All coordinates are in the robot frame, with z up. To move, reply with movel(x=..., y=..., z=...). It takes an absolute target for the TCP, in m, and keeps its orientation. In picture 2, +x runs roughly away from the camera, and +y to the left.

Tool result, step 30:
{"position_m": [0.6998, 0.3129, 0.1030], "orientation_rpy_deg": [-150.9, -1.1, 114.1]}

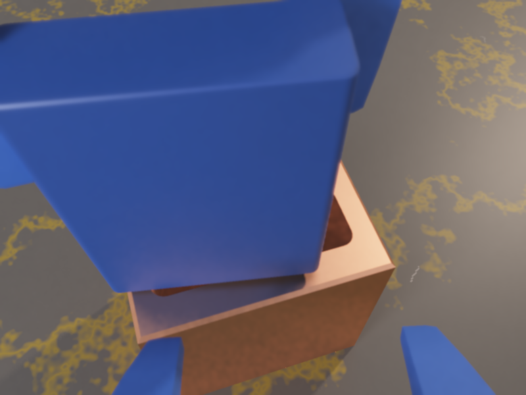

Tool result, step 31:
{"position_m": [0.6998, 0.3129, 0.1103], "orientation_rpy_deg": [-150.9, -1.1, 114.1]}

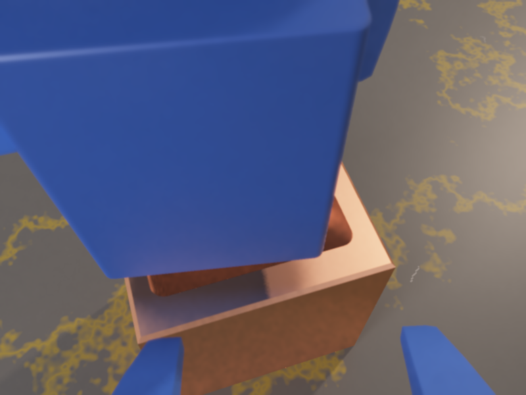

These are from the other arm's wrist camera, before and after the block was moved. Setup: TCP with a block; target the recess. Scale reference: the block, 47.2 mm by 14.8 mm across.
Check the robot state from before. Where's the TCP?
[0.6998, 0.3129, 0.1103]
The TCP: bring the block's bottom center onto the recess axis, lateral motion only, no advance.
movel(x=0.7055, y=0.3058, z=0.1103)
